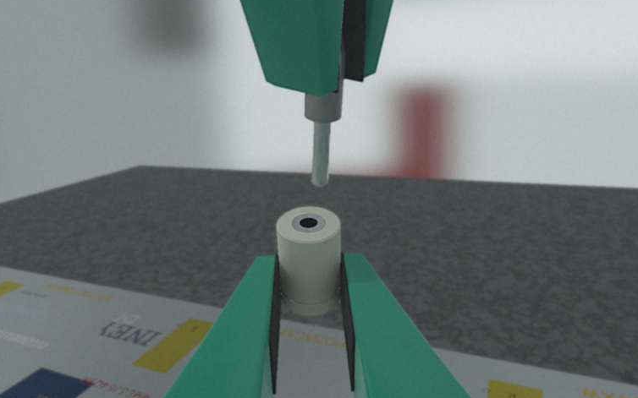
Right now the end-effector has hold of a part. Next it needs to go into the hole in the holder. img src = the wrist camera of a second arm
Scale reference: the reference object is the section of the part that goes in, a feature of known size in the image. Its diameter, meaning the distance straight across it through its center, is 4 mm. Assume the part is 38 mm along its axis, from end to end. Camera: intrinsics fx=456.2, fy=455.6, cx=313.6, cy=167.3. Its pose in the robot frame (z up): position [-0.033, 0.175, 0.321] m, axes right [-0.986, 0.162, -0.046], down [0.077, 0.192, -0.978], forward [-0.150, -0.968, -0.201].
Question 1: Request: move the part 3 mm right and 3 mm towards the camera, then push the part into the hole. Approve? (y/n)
No. That move goes the wrong way. Tilt the part's back end 3° left and 2° away from the camera, pivoting on its tip. Move the part 3 mm left and 3 mm towards the camera. Then guide it straight in.
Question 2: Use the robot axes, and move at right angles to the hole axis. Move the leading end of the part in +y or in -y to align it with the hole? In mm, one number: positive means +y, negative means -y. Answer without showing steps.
2
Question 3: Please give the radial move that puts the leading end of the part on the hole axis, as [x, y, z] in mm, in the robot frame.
[3.3, 2.2, -0.7]
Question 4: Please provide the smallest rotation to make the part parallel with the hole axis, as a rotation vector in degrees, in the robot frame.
[3, 2, -1]
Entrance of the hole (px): (308, 222)
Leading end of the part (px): (319, 183)
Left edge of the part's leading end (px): (313, 183)
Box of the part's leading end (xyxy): [313, 180, 325, 186]
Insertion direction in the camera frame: [0.02, 0.89, 0.46]
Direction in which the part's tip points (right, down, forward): [-0.03, 0.87, 0.49]
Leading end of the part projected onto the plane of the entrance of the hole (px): (320, 216)
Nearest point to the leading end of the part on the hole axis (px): (307, 189)
